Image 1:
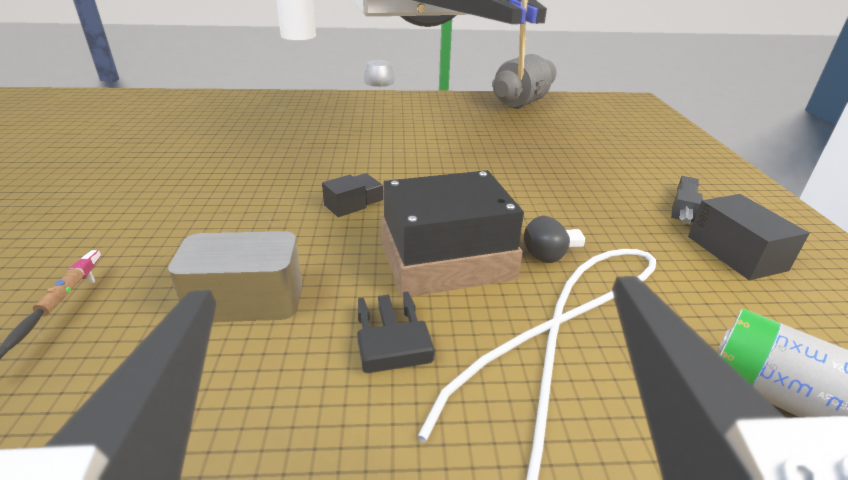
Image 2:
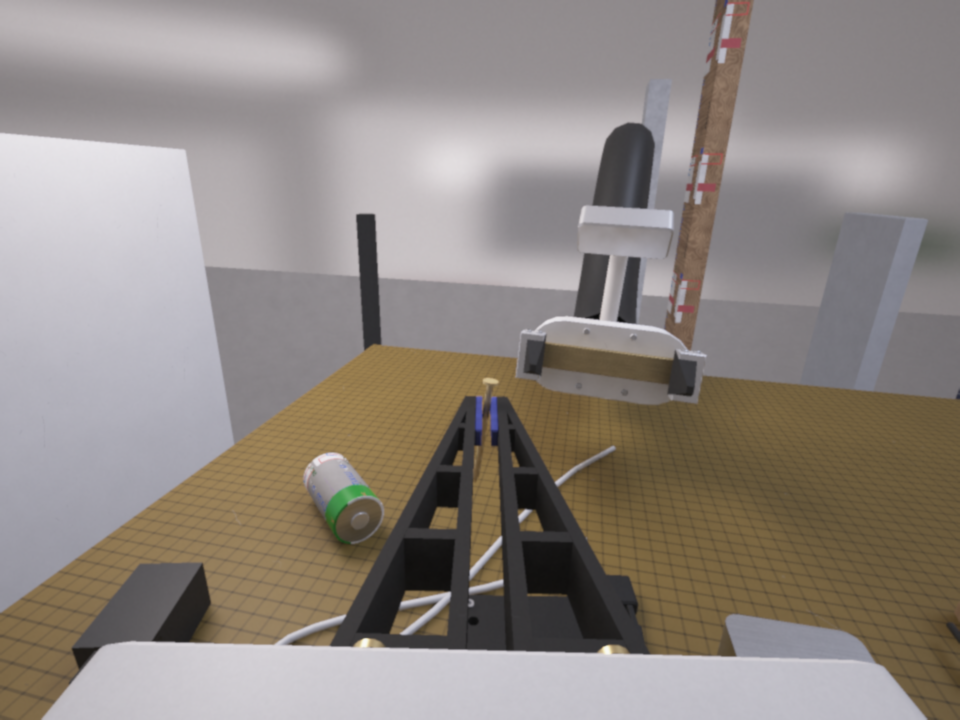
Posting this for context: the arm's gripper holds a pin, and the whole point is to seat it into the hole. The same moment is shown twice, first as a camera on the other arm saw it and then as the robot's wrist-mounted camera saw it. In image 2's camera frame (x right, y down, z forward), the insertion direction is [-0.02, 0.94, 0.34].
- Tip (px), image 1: (520, 81)
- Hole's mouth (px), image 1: (501, 200)
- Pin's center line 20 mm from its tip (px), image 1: (522, 37)
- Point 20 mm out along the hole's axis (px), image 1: (505, 167)
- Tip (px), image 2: (475, 482)
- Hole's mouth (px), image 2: (473, 620)
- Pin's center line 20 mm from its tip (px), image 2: (482, 434)
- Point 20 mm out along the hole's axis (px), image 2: (474, 583)
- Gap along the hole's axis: 65 mm
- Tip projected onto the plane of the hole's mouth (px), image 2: (471, 614)
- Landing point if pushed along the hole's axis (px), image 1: (504, 203)

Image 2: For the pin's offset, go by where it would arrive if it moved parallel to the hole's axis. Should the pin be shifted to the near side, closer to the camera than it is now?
Yes

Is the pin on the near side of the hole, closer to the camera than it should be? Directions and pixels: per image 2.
No

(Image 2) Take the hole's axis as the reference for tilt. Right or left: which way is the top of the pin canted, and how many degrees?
Right, 7 degrees

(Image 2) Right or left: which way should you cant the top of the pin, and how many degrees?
Left, 7 degrees

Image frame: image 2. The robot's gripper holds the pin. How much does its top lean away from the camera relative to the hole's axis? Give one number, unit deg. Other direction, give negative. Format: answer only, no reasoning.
3

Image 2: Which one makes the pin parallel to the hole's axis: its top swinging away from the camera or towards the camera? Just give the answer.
Towards
